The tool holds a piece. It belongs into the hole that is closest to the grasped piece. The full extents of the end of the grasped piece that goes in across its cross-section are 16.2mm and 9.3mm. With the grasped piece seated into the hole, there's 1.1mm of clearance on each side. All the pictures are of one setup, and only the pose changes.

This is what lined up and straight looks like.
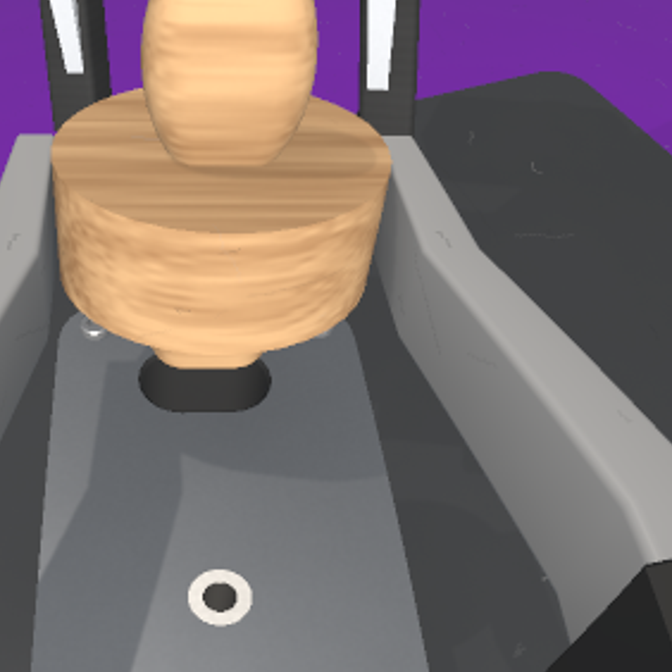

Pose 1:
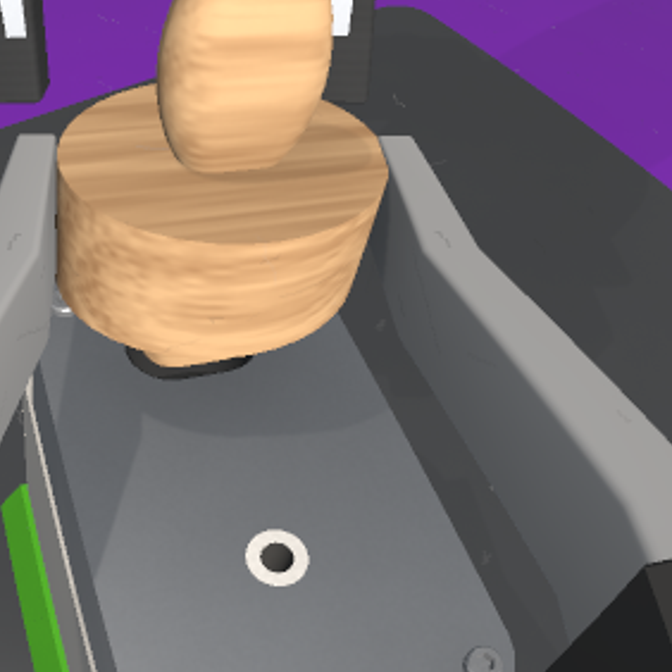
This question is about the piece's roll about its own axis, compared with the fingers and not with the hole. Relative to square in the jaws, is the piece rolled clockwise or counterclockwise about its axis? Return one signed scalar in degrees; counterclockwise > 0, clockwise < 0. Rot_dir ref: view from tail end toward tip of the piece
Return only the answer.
15

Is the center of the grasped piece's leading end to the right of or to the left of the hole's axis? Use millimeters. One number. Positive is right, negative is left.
0.2

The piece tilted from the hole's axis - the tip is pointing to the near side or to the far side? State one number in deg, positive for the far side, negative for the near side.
0

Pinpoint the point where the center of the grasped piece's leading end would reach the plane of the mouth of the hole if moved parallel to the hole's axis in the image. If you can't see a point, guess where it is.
(192, 347)

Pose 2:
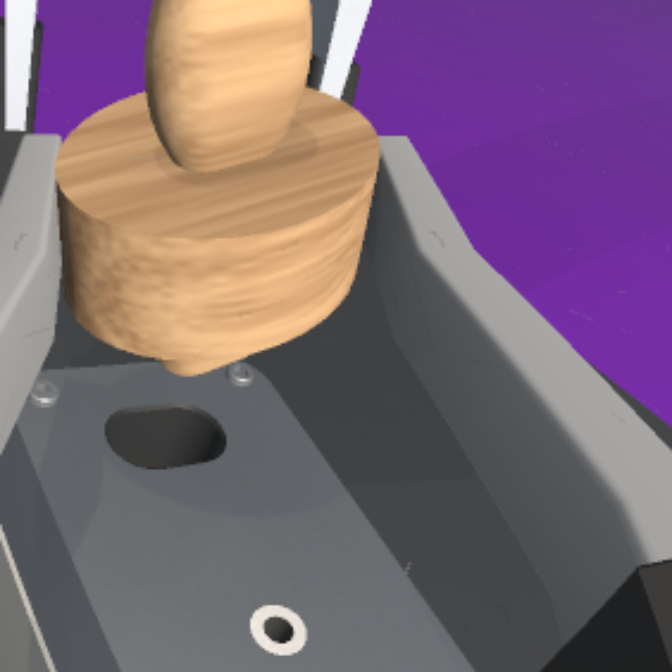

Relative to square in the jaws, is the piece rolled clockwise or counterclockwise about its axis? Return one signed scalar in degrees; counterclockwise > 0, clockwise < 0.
25

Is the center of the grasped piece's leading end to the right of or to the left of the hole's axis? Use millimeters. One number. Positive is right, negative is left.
0.5

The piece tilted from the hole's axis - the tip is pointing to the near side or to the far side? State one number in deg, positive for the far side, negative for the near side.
12

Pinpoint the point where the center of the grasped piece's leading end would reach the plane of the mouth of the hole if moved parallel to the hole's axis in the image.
(174, 424)

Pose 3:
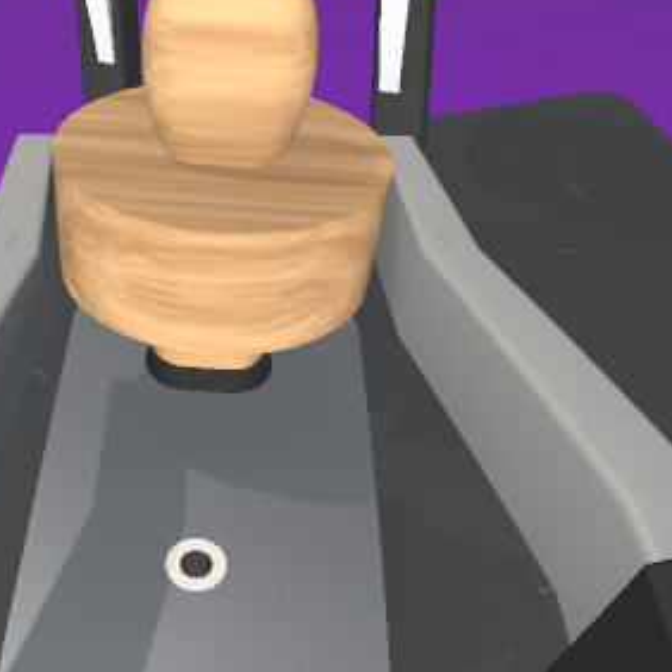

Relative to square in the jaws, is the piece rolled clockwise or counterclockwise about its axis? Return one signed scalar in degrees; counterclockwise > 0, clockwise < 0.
-6

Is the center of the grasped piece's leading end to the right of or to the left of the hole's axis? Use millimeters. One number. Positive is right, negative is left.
-0.3

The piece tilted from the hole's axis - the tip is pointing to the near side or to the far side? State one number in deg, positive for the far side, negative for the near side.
0

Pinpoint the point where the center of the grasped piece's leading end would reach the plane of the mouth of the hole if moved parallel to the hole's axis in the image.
(204, 388)

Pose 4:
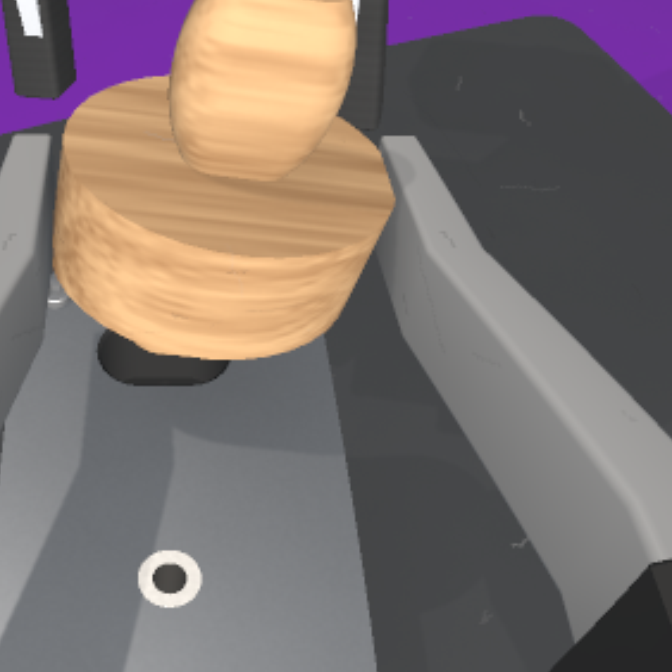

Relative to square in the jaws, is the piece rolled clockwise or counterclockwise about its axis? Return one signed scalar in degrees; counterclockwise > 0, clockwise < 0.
0

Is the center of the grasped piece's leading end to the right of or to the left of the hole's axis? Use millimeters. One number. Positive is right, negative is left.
2.3

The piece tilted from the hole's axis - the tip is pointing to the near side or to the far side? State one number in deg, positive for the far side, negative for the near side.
1

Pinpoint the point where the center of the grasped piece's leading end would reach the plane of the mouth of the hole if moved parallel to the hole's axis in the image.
(180, 346)

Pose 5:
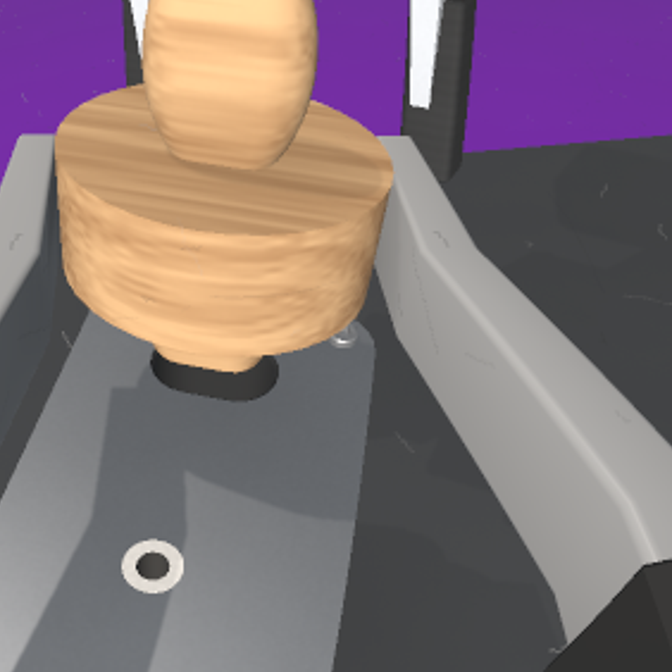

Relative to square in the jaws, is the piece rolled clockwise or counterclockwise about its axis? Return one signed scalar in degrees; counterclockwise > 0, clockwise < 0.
-15

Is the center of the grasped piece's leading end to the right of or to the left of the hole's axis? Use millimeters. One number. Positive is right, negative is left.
-1.1

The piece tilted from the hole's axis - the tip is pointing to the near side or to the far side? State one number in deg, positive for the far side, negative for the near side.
0

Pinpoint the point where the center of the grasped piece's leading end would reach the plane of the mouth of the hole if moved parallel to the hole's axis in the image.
(206, 384)

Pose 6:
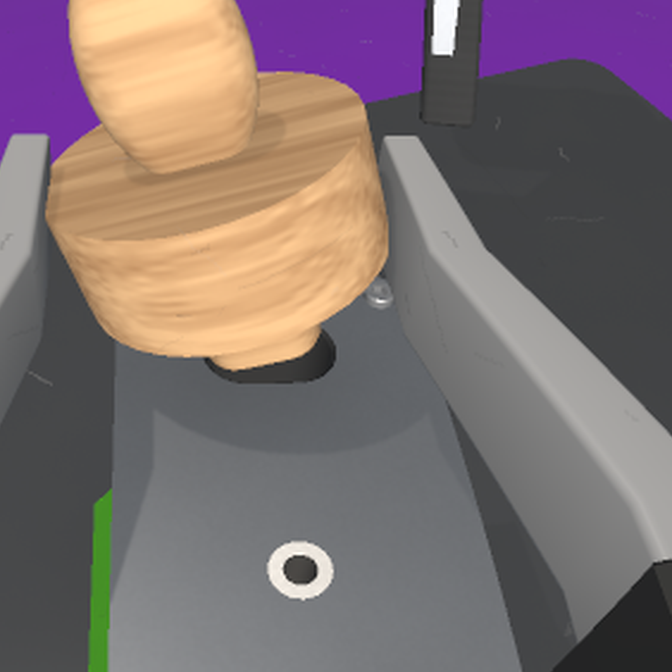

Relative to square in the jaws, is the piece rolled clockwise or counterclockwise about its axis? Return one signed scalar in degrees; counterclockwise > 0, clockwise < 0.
-3

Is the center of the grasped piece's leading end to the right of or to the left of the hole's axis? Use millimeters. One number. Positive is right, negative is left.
-0.9

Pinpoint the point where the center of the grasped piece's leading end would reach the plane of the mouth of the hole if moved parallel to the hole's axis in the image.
(262, 357)

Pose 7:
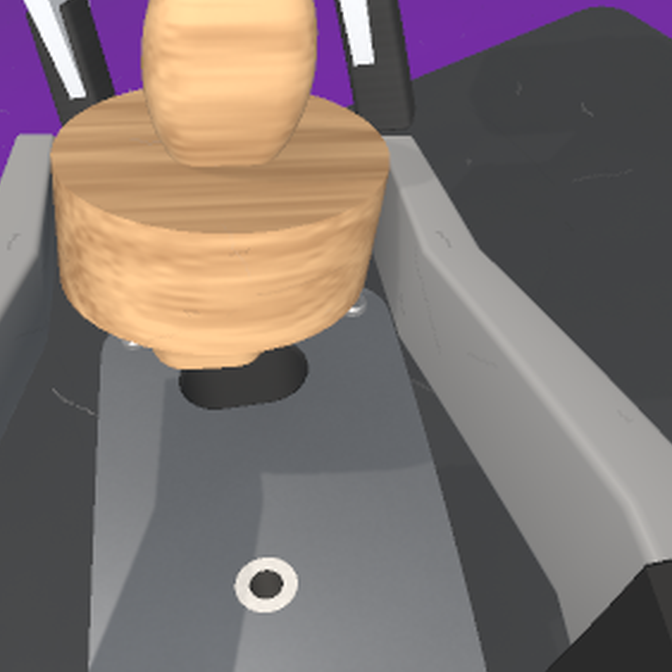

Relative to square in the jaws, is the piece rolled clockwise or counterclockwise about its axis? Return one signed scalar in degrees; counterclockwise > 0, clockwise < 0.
4

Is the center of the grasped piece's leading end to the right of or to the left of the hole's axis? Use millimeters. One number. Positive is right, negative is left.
-4.2

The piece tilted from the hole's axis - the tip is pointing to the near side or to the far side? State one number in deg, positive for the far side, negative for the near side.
1

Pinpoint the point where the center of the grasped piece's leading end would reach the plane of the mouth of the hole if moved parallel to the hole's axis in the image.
(216, 386)
